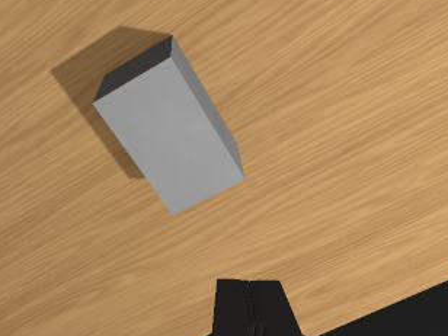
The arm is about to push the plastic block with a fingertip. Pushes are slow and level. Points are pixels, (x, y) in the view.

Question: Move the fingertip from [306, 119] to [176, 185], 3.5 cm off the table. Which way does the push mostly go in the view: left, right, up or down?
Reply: left

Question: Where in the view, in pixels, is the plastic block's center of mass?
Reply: [172, 125]

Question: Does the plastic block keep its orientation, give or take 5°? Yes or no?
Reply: No
